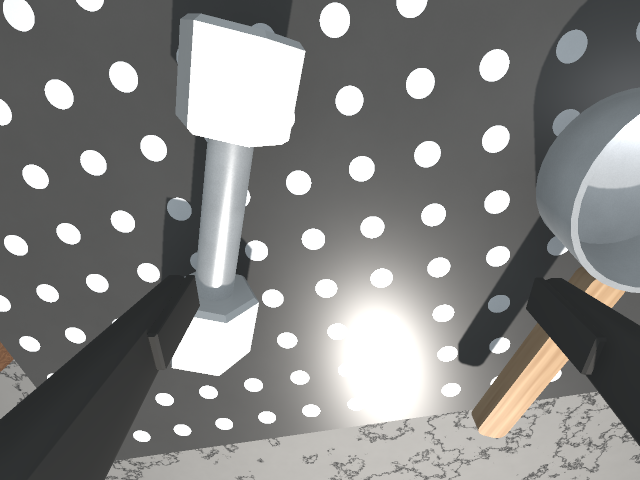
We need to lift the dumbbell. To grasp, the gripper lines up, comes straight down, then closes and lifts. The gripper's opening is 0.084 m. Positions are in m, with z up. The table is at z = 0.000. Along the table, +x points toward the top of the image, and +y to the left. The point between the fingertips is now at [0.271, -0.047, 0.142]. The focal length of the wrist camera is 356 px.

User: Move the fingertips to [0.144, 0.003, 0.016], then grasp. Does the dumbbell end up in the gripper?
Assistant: No.

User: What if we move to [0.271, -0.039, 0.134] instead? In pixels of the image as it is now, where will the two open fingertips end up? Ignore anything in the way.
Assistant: [181, 273] and [486, 275]

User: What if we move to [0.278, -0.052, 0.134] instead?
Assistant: [223, 251] and [540, 253]
